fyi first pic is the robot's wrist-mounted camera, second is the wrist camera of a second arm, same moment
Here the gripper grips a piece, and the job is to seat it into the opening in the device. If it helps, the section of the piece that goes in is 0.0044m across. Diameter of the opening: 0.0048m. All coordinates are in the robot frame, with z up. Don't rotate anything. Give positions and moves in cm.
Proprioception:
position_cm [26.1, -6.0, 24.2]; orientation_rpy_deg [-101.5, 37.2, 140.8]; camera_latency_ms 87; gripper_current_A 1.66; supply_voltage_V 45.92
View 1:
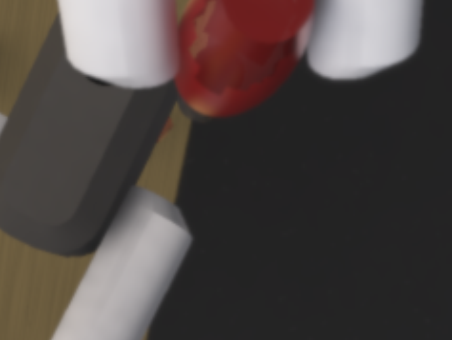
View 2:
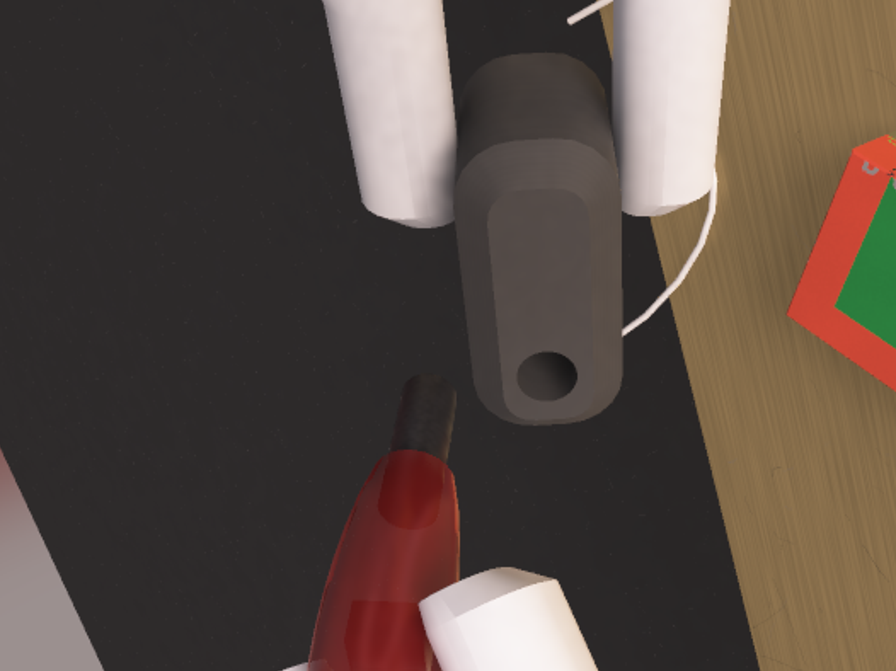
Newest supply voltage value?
45.92 V
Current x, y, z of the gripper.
[26.1, -6.0, 24.2]
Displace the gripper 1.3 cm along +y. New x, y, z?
[26.1, -4.7, 24.2]
